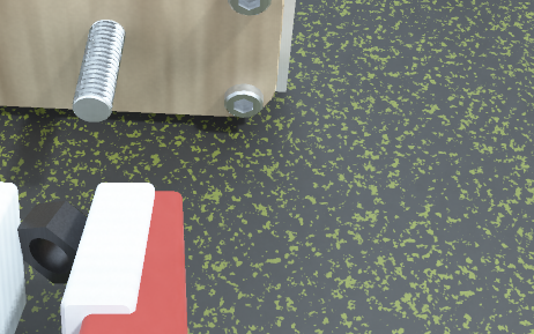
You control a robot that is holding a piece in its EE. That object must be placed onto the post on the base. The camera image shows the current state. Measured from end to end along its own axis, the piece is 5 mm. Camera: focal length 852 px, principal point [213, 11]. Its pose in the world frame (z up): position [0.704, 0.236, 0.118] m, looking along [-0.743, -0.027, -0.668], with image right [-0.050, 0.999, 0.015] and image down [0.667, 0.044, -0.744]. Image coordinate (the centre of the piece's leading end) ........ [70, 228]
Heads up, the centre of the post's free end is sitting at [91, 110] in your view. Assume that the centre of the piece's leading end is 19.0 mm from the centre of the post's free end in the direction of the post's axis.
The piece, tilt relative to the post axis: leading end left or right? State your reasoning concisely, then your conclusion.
Leading end at [70, 228]
10 mm back along its center line: [28, 285]
If it were straight, that would be at [56, 296]
The difference has a component of 30.2 px left
At about 8.12 px/mm, that's 30.2 / 8.12 = 3.7 mm
Its back end leans asin(3.7 / 10) = 22° that way, so its leading end points right
Answer: right
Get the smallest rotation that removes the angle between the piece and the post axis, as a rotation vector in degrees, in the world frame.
[0, 7, 21]
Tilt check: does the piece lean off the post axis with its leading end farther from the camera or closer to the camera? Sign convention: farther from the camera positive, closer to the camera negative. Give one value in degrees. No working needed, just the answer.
+3
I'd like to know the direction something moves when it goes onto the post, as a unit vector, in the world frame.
[-1.00, 0.00, 0.00]
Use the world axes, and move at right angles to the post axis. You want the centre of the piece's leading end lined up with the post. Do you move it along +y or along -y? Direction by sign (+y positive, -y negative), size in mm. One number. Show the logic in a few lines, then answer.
Move right ≈ -0.5 mm, along [0.00, 0.98, -0.21]
Move farther from the camera ≈ -2.0 mm, along [0.00, -0.21, -0.98]
y: -0.5 × 0.98 + -2.0 × -0.21 = -0.1 mm
Answer: -0.1
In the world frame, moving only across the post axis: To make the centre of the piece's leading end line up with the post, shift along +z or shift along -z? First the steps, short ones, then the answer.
Move right ≈ -0.5 mm, along [0.00, 0.98, -0.21]
Move farther from the camera ≈ -2.0 mm, along [0.00, -0.21, -0.98]
z: -0.5 × -0.21 + -2.0 × -0.98 = 2.1 mm
Answer: +z
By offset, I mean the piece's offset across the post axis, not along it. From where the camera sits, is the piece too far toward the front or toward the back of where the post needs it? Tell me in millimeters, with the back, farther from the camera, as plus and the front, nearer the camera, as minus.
+2.0 mm
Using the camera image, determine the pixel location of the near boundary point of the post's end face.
[94, 97]
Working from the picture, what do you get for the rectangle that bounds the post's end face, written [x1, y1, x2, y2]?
[71, 97, 111, 122]
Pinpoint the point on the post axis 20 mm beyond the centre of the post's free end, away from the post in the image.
[67, 225]
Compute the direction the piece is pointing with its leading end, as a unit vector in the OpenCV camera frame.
[0.40, -0.52, 0.76]
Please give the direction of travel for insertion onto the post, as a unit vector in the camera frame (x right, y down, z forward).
[0.05, -0.67, 0.74]
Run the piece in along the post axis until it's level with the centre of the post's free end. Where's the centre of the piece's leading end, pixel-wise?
[92, 119]
